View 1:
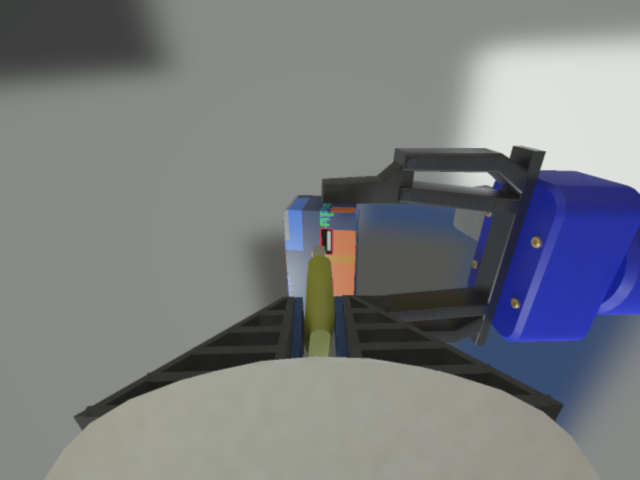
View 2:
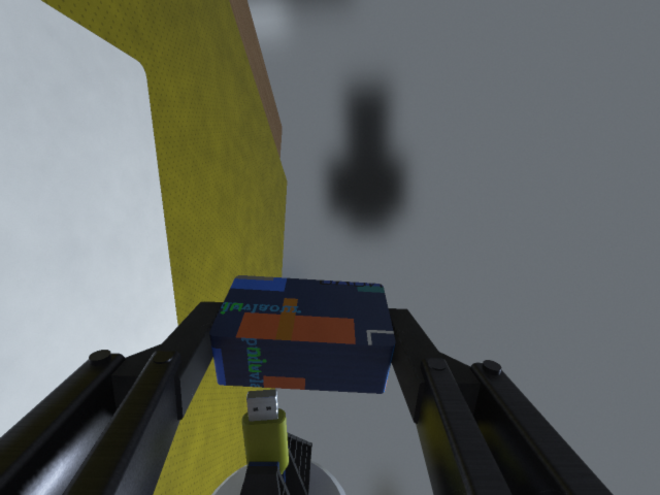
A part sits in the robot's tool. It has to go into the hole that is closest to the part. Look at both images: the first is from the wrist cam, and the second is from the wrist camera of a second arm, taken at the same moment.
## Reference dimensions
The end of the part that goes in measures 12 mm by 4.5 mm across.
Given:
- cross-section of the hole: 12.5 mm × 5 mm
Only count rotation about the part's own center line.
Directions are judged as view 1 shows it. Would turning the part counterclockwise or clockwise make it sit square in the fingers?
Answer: Counterclockwise
